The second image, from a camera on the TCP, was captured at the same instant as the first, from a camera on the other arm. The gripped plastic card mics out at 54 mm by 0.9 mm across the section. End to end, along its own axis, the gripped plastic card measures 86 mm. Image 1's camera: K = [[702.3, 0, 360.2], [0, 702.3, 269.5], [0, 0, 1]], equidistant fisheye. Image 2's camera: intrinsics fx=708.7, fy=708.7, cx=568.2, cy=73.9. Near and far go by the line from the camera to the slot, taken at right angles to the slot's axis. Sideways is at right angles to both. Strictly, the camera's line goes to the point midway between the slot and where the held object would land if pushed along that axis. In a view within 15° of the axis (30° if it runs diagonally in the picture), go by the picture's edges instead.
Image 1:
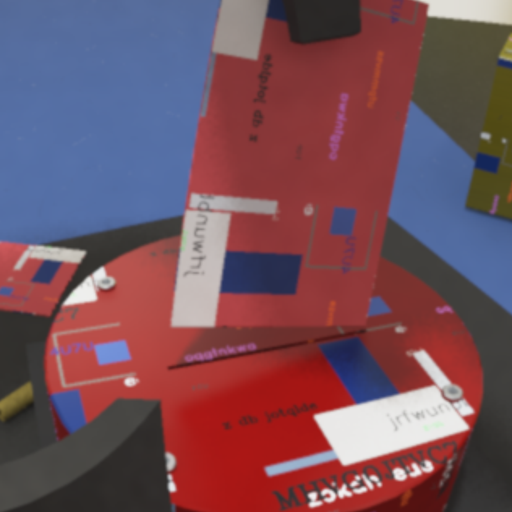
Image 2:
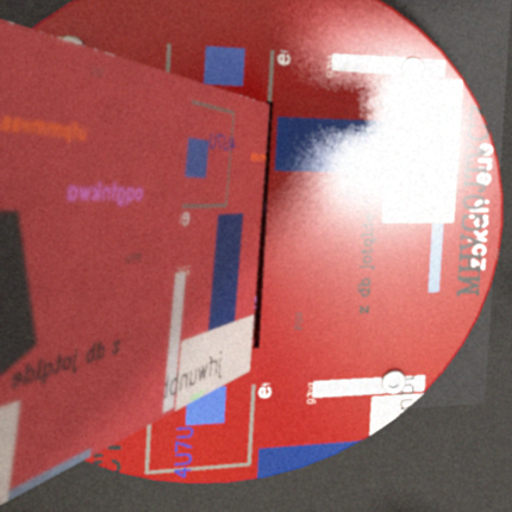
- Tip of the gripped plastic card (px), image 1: [274, 326]
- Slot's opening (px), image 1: [271, 349]
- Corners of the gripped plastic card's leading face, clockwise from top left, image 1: [175, 325], [359, 325], [361, 326], [176, 327]
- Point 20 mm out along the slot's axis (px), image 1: [277, 284]
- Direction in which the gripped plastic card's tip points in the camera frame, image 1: [-0.19, 0.96, 0.22]
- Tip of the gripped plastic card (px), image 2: [258, 233]
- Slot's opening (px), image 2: [263, 225]
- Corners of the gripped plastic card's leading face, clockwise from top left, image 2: [265, 111], [269, 111], [250, 363], [246, 363]
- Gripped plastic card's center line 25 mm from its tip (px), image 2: [195, 240]
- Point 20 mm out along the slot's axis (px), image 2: [247, 251]
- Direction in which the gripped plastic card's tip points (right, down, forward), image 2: [0.00, 0.17, 0.98]
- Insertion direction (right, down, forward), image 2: [-0.26, -0.04, 0.96]
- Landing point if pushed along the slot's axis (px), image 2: [263, 224]
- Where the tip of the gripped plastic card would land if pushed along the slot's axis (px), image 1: [272, 348]
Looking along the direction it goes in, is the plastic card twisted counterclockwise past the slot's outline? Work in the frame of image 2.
Yes.
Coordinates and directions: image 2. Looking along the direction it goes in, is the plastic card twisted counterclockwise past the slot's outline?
Yes.
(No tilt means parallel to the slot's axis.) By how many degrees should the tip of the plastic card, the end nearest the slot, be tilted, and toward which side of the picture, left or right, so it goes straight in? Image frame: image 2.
19° to the left
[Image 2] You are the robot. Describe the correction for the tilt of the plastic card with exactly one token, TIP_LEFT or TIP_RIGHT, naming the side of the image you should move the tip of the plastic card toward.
TIP_LEFT
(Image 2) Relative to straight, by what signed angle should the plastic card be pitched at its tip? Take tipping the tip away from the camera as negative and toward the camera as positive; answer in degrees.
+3°
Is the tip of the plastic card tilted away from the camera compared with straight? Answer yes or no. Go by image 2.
yes
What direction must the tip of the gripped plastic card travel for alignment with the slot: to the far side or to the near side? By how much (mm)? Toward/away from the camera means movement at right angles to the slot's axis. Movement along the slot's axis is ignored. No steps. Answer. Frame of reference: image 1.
0 mm
